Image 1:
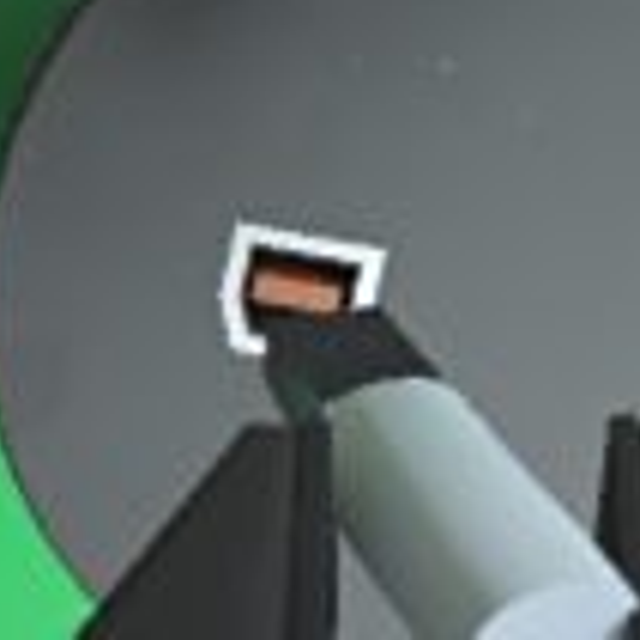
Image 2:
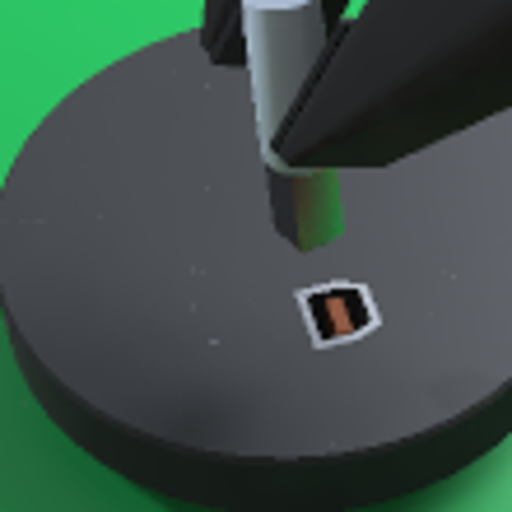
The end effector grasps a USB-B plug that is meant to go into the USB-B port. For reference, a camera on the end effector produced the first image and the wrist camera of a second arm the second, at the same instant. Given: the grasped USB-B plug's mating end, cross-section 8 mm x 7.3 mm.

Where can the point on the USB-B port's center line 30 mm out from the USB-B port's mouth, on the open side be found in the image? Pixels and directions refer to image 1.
[307, 484]

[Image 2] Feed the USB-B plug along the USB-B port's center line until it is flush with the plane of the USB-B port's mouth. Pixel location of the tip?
[314, 316]

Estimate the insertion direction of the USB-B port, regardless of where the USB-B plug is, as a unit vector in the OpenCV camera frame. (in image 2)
[0.03, 0.70, 0.72]

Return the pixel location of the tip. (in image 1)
[318, 357]

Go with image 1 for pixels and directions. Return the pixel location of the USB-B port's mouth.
[296, 298]

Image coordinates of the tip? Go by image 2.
[311, 233]

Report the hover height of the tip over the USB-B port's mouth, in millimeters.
18.2

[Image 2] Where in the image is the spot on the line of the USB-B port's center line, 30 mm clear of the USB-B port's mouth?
[336, 169]

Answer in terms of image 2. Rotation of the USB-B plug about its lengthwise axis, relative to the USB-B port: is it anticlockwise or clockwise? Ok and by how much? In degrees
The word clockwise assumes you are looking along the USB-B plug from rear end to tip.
13° anticlockwise

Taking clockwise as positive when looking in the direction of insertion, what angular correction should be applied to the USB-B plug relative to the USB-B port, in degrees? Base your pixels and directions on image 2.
13°

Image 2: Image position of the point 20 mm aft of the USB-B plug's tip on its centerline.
[294, 103]

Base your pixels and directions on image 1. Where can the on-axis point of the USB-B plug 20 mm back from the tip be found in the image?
[436, 508]

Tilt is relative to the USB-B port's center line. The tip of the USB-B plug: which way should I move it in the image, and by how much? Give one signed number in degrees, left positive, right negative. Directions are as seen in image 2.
4°

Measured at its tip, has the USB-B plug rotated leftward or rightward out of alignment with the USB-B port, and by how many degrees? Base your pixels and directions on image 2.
Rightward, 4°

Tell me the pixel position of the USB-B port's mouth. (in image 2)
[339, 312]

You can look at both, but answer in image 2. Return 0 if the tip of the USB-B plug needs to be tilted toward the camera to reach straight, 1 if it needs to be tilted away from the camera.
1

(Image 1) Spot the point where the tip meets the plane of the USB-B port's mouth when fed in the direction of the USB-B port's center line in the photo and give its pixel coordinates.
[310, 256]

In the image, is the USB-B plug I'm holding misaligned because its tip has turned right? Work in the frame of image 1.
No

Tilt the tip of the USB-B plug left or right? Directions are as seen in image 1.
Right

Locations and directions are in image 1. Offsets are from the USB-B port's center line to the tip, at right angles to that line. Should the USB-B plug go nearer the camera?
No
